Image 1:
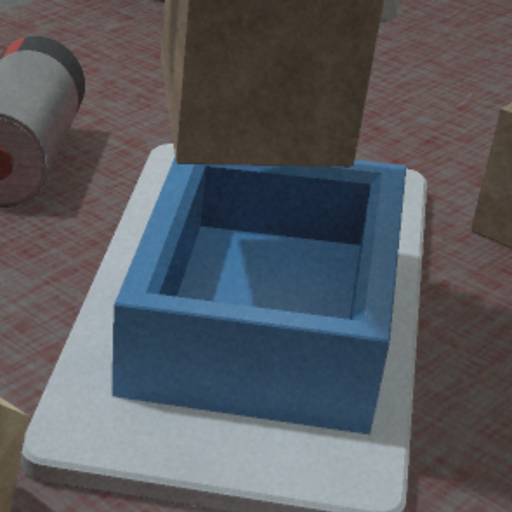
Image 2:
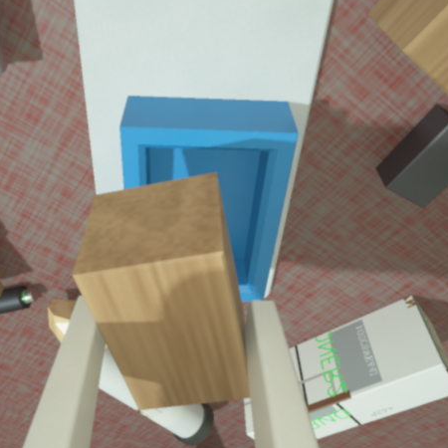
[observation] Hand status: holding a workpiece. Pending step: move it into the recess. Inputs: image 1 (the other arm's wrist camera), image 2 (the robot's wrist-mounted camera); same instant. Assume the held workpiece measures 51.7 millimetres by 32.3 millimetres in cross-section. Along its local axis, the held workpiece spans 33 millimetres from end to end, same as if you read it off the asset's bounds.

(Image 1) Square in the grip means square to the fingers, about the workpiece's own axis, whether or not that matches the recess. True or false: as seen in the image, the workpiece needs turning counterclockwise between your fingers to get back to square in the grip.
False
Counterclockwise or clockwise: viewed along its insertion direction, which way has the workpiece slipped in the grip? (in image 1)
It has slipped counterclockwise in the grip.
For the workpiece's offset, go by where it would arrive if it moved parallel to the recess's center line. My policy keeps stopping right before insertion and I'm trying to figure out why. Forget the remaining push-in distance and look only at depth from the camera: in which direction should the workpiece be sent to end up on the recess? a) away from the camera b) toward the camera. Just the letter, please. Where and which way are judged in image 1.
b
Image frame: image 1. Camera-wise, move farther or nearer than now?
Nearer
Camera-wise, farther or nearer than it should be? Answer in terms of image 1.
Farther
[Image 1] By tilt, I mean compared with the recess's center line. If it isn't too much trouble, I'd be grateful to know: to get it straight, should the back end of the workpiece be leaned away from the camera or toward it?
Toward
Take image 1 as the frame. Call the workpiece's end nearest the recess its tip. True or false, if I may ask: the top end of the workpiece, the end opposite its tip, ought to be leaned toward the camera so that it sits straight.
True
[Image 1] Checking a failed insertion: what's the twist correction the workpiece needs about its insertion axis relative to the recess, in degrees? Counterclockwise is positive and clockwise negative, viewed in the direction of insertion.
-14°
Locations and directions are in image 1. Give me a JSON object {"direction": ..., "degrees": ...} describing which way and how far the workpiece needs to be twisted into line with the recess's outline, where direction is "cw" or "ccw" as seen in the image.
{"direction": "cw", "degrees": 14}
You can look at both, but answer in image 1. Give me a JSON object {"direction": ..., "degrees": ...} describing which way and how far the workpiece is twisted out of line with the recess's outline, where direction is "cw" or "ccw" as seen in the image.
{"direction": "ccw", "degrees": 14}
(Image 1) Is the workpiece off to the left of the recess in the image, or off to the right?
It's off to the left.
